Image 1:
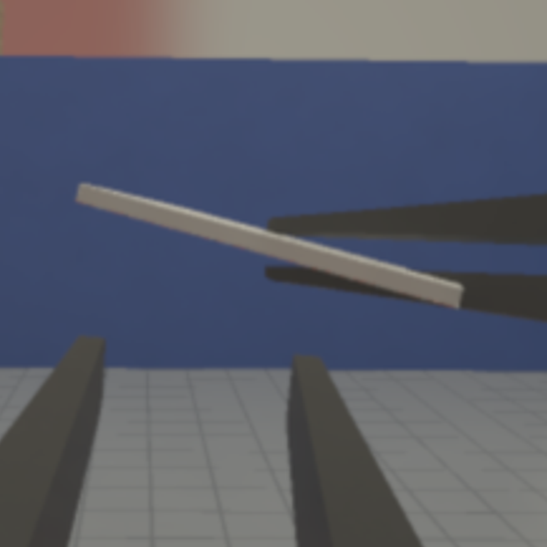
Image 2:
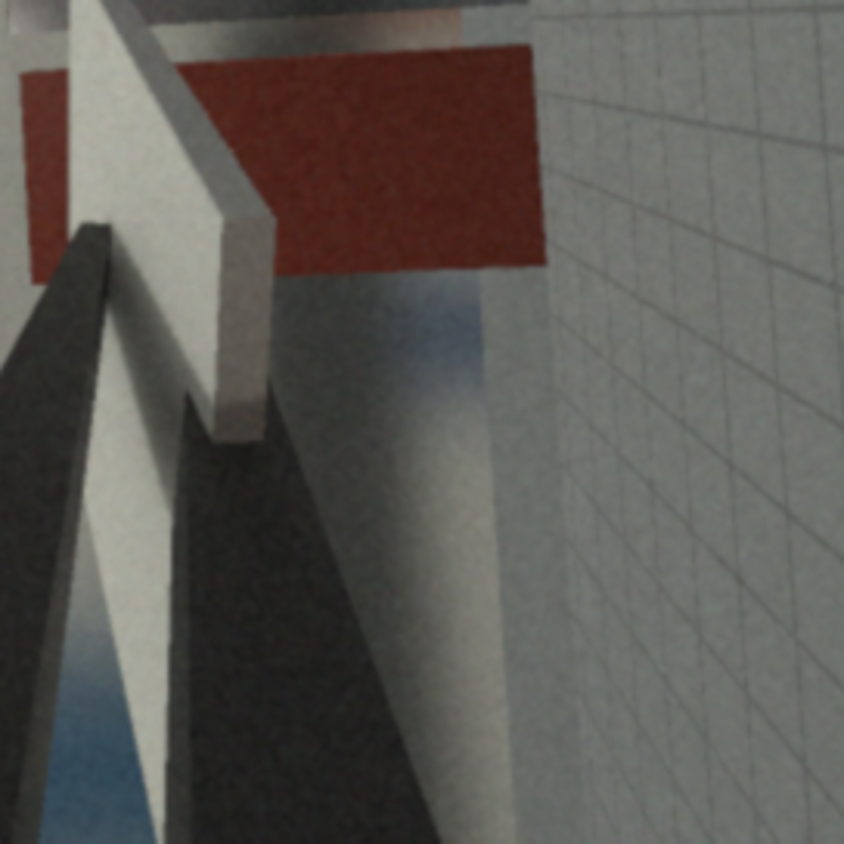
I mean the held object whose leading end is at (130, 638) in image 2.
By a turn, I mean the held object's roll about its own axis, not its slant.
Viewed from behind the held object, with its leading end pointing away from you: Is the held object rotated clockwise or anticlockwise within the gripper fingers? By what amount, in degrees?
Anticlockwise, 13.6°
